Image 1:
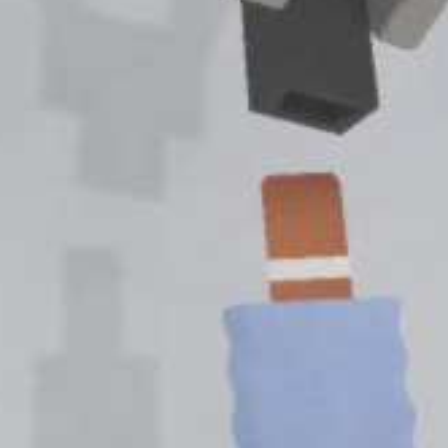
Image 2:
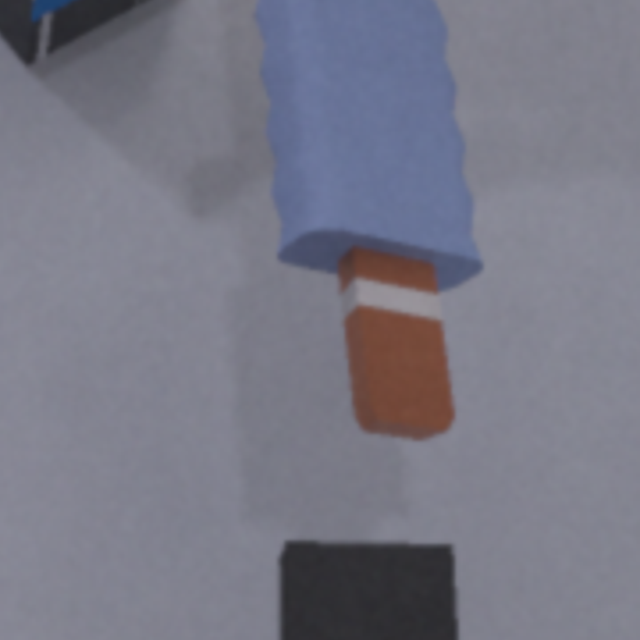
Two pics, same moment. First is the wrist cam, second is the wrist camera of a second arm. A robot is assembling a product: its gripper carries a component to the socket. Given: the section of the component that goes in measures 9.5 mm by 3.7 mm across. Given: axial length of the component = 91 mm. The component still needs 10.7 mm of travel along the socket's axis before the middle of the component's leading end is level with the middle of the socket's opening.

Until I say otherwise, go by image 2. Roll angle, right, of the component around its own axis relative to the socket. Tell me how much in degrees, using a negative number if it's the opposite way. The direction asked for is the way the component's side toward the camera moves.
+30
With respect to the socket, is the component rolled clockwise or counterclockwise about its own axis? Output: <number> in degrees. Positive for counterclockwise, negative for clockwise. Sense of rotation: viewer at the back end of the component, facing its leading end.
+30
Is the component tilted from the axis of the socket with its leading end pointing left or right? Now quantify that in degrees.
right, 4 degrees
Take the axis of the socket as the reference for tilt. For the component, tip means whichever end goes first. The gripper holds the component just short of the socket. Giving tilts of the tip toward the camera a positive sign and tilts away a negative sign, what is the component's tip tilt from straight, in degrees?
+4°
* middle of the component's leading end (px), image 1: [297, 178]
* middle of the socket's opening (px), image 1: [314, 109]
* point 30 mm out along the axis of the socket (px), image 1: [336, 334]
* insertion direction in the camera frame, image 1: [-0.03, -0.89, 0.45]
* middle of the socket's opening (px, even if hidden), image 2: [363, 552]
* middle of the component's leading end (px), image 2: [402, 431]
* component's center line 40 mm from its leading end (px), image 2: [355, 48]
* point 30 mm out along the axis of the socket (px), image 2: [352, 230]
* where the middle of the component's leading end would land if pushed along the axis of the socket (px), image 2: [408, 552]
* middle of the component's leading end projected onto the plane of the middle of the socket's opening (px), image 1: [290, 101]
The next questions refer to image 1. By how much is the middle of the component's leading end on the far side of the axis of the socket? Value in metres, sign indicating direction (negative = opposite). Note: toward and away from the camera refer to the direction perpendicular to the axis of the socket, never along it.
-0.0026
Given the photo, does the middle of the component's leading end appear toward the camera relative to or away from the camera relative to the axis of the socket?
toward
